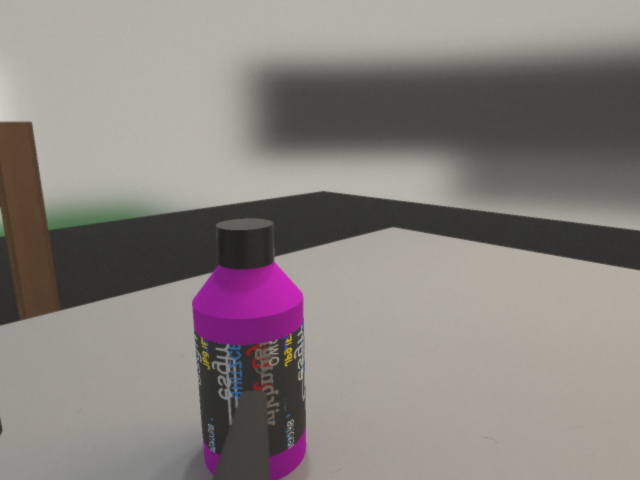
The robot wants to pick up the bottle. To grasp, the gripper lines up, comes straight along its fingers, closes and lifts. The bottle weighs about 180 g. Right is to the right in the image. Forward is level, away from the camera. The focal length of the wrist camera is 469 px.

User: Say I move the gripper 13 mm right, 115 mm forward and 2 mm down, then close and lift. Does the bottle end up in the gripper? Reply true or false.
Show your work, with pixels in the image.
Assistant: Open fingertips: [188, 273] and [308, 271]
Their height above the table: 107 mm
Way in: clear.
The fingers overlap it by 4 mm from their tips.
They meet a corner or a slope.
That's too steep for friction to hold.
Answer: false

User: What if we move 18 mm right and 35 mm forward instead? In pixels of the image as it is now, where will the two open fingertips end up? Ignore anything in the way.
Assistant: [132, 346] and [317, 343]
